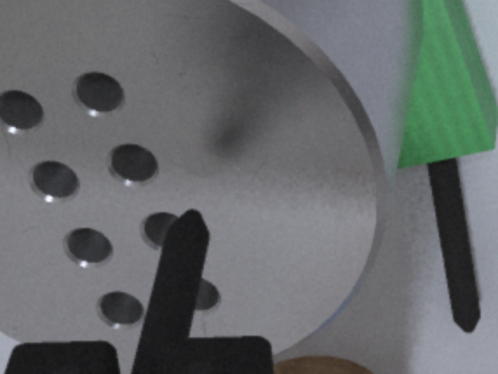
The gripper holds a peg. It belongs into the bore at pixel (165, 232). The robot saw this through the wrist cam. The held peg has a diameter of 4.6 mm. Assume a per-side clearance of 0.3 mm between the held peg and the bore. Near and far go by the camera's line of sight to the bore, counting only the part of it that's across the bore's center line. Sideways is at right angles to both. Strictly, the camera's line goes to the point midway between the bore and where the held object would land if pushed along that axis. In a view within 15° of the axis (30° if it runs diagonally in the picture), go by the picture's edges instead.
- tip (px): (192, 214)
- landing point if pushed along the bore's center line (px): (206, 181)

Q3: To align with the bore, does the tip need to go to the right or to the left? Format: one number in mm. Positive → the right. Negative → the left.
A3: -2.0

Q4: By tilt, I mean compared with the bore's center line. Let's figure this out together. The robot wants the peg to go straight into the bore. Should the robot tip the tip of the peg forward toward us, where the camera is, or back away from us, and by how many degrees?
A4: Back away from us, 5 degrees.

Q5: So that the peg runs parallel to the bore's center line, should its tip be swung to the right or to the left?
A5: right

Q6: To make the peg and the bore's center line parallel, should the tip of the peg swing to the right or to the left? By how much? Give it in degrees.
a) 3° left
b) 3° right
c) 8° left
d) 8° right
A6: d

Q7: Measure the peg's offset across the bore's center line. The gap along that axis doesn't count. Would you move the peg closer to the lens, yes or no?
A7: No

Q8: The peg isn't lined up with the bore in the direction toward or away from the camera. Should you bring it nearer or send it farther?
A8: Farther
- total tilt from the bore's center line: 9°
